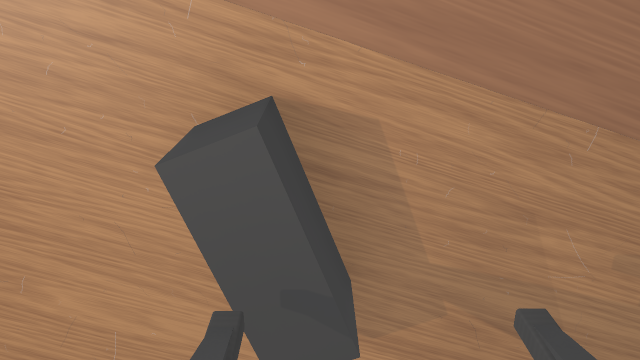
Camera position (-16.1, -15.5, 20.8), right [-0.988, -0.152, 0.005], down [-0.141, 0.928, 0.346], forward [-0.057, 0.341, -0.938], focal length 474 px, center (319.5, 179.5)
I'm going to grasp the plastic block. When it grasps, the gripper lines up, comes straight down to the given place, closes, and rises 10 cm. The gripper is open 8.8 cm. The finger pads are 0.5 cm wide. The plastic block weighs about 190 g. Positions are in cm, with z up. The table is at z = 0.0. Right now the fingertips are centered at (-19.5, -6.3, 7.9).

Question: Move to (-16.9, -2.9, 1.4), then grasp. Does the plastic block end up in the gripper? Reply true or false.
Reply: true

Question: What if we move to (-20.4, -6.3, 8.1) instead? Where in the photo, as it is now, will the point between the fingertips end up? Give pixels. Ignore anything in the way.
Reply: (405, 326)

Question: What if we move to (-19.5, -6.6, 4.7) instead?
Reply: (370, 262)

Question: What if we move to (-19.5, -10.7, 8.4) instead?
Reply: (411, 200)
